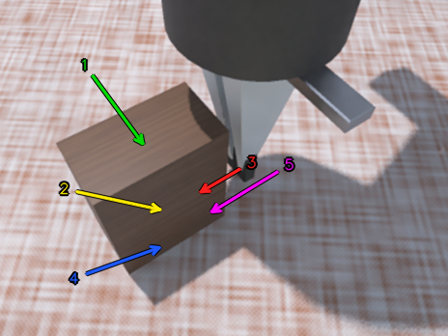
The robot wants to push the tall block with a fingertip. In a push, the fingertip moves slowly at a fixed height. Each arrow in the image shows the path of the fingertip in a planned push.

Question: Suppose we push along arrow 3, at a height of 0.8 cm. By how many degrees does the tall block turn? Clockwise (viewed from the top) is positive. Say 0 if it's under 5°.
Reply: 0
